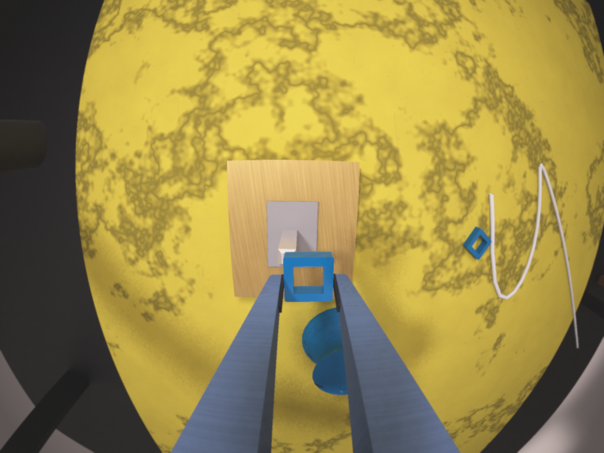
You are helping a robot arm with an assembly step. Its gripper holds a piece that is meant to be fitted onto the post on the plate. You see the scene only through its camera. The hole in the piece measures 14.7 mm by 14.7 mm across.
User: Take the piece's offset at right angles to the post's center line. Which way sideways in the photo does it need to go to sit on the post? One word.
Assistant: left
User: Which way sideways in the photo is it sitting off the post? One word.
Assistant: right
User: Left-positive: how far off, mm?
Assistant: -12 mm
